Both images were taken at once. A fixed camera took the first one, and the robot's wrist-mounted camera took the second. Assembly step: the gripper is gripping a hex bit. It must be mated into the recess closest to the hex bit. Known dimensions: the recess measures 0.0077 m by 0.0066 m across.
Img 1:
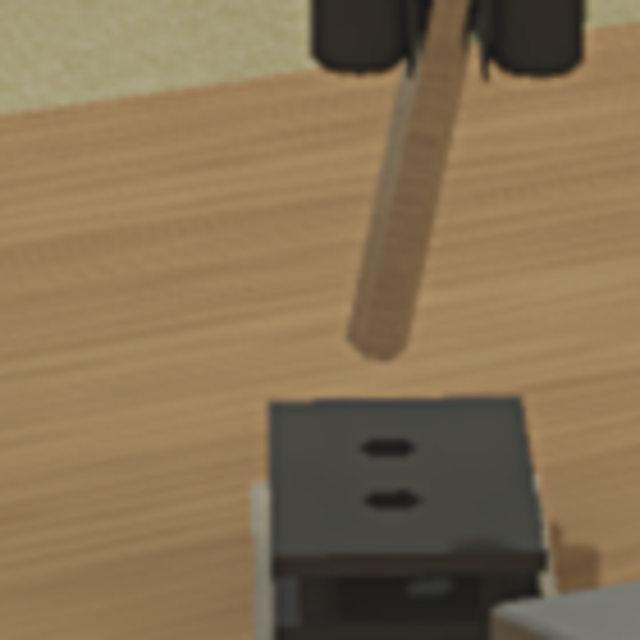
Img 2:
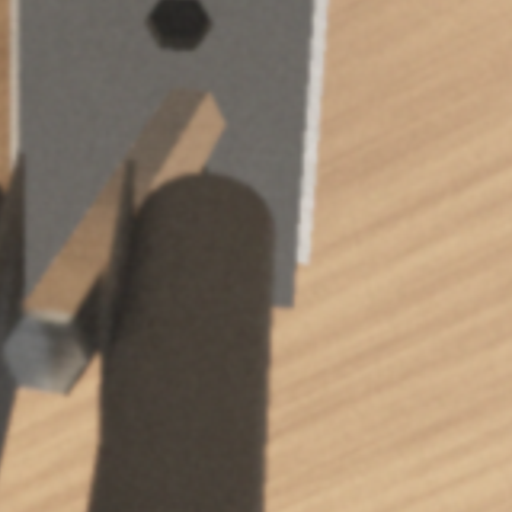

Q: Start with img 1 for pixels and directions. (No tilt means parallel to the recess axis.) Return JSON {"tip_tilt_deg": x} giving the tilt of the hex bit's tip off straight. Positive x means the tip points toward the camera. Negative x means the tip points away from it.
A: {"tip_tilt_deg": -11}

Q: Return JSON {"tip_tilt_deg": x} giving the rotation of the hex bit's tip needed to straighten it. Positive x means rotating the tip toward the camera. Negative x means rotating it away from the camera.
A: {"tip_tilt_deg": 11}

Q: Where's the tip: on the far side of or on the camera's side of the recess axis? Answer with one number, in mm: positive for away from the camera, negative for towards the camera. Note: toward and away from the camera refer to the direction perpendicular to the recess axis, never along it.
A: 0.0

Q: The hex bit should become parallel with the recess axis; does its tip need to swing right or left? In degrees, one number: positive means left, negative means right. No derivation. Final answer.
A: -11

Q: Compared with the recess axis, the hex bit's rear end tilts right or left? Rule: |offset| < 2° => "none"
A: right

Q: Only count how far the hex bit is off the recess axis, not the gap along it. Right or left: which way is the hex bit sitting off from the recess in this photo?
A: left

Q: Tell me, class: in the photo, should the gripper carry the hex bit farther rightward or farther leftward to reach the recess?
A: It should carry it farther rightward.

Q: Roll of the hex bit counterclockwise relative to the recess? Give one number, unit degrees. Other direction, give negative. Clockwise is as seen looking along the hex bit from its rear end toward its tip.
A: 0

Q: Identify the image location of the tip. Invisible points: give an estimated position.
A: [375, 347]

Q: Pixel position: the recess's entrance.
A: [392, 500]

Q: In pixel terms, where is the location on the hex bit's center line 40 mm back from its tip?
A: [439, 44]

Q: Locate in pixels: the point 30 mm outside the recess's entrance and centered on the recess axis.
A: [390, 257]

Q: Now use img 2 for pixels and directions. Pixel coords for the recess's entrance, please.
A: [178, 23]

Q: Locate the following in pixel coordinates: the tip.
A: [189, 118]

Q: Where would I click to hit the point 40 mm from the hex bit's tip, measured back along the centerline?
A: [80, 295]

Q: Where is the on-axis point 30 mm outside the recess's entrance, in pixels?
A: [165, 180]

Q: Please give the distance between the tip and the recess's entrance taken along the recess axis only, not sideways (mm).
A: 19.0 mm

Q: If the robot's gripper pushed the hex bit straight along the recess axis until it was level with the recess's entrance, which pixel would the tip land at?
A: [196, 24]

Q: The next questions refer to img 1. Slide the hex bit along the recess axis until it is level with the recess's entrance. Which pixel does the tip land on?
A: [376, 500]

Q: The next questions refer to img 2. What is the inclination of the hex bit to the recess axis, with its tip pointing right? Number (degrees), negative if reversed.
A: 11

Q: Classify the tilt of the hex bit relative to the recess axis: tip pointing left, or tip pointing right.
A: right
